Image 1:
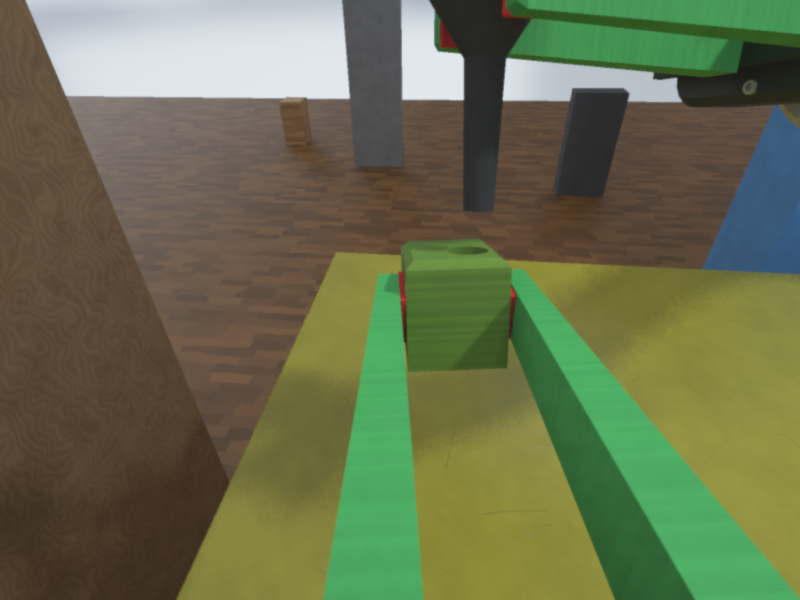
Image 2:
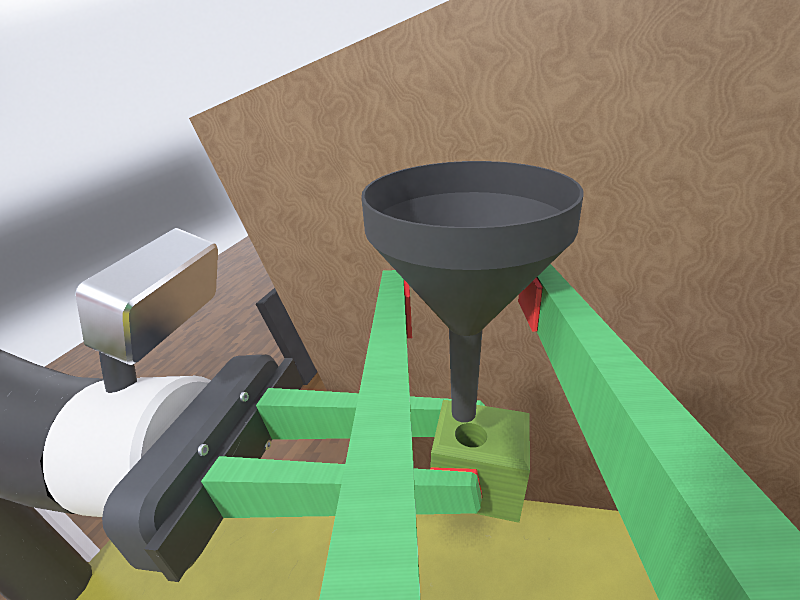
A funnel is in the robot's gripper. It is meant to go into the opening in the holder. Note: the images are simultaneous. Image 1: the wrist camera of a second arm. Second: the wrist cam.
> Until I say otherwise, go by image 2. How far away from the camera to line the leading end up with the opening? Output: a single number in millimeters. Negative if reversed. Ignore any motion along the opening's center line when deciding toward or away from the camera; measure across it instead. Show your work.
Image 2: leading end at [463, 413], opening at [471, 434]
Image 1: leading end at [478, 209], opening at [467, 250]
Let g be the gap along the axis, d the offset away from image 2's camera, and s the offset to the right in image 2
s ≈ -3.4 mm
In image 2 it looks 6.9 mm out along the axis: 0.69 g + 0.72 d + 0.01 s = 6.9
In image 1 it looks 11.4 mm out along the axis: 0.98 g - 0.04 d + 0.19 s = 11.4
Solving: g = 12.2 mm, d = -2.1 mm
=> 2.1
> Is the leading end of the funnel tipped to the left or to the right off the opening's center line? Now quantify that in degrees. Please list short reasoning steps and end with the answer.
Leading end at [463, 413]
50 mm back along its center line: [466, 293]
If it were straight, that would be at [474, 293]
The difference has a component of 7.8 px to the left
At about 3.31 px/mm, that's 7.8 / 3.31 = 2.4 mm
Its rear end leans asin(2.4 / 50) = 3° that way, so its leading end points to the right
=> 3° right
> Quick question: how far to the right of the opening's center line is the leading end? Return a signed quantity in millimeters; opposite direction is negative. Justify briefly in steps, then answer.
Leading end at [463, 413], opening at [471, 434]
Gap along the axis ≈ 12.2 mm
Pushed straight in, it lands at [461, 437]
Its miss has a component of 9.1 px to the left
Scale that way ≈ 2.7 px/mm
Offset = 9.1 / 2.7 = 3.4 mm
=> -3.4
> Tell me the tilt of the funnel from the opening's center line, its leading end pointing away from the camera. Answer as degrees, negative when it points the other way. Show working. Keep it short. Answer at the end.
If it were straight, the funnel would be seen about 46° from end-on
It's seen about 45° from end-on
Its rear end leans 46 - 45 = 1° nearer to the camera, so its leading end points further from the camera
=> 1
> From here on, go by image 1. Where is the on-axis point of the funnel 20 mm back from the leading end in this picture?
[481, 133]
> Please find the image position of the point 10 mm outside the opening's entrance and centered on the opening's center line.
[468, 216]
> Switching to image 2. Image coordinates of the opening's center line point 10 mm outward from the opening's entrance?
[473, 415]
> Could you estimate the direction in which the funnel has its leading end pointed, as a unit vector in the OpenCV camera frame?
[0.05, 0.86, 0.51]
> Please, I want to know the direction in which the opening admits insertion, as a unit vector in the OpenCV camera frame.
[0.01, 0.86, 0.51]
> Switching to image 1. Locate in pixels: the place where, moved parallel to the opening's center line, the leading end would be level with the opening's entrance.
[477, 252]
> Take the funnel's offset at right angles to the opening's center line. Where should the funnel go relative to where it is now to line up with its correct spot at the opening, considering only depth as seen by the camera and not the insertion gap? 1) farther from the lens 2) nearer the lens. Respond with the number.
1
